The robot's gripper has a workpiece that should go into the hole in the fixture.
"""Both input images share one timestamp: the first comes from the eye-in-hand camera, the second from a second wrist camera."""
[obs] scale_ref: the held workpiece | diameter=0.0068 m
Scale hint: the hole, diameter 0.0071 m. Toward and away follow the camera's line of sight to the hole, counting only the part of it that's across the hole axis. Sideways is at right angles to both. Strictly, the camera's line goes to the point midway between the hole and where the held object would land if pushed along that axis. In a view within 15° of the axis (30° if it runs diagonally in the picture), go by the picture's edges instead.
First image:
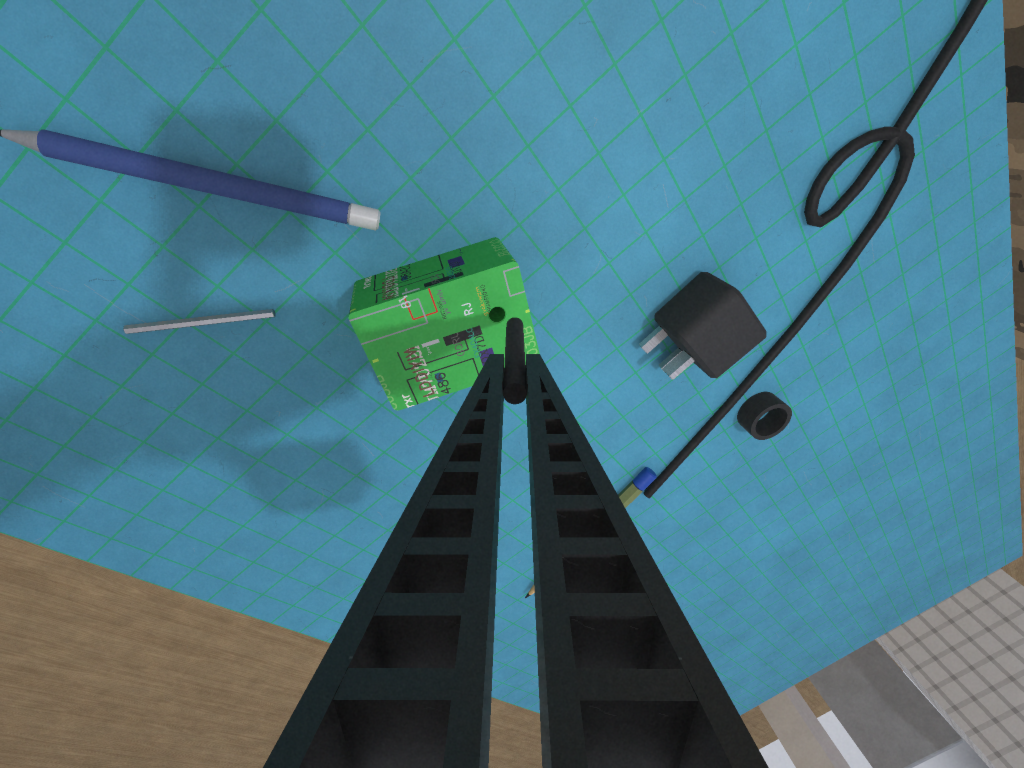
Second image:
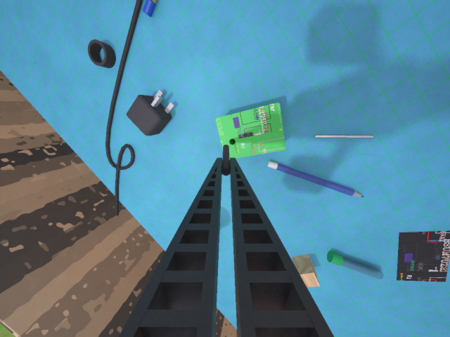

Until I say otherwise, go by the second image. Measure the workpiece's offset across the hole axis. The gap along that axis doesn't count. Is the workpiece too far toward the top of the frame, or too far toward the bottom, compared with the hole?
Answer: Too far toward the bottom

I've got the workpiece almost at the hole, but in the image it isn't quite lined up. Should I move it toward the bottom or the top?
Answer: top

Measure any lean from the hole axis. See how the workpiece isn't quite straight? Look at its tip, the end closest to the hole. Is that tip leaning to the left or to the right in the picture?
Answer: Left

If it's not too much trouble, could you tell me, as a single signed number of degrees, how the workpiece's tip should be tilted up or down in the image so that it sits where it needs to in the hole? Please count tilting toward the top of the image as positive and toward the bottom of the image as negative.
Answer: -6°

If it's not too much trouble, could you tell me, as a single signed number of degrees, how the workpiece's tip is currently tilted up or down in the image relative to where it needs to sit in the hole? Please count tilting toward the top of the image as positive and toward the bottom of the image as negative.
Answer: +6°
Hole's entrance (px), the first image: (497, 314)
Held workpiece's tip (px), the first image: (514, 325)
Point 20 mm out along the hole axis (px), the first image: (507, 335)
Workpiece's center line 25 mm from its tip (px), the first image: (514, 348)
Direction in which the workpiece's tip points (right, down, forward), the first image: [0.01, -0.44, 0.90]
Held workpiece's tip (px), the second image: (226, 147)
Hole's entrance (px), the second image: (232, 141)
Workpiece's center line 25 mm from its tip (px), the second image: (226, 155)
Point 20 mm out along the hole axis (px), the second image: (228, 145)
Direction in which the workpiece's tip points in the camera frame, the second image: [0.01, -0.44, 0.90]
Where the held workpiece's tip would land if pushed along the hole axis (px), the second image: (229, 144)
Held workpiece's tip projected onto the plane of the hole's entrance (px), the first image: (505, 307)
